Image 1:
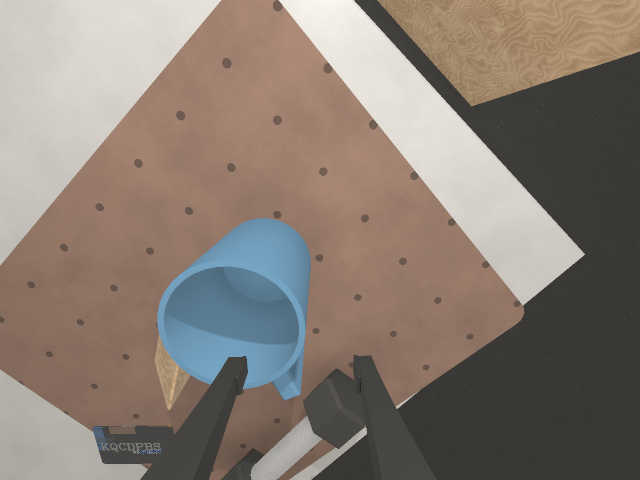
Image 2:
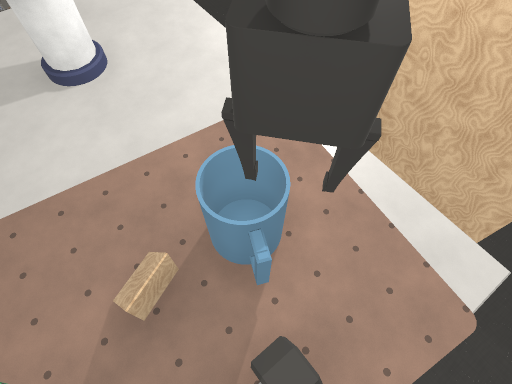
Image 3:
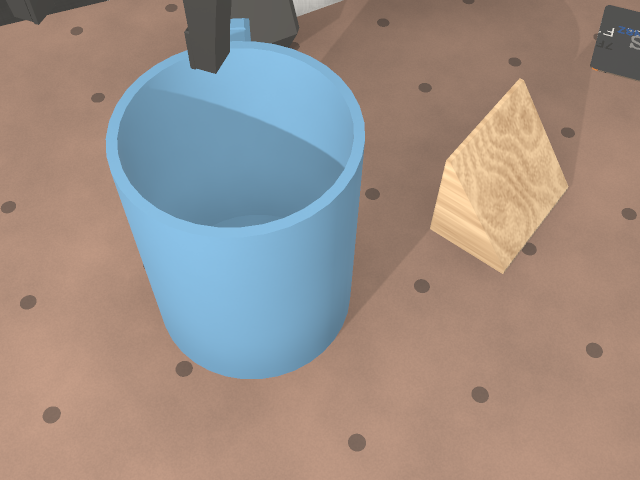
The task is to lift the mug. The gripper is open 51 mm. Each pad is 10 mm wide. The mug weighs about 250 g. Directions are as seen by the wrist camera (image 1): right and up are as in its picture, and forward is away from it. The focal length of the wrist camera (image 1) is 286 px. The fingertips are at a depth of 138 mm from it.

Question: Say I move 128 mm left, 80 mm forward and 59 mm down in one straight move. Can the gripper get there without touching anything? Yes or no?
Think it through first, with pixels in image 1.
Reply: Path of the gripper's tip: [300, 363] to [139, 396]
Height above the table: 123 mm to 63 mm
After 57 mm, a finger hits the mug at [270, 375].
Answer: No
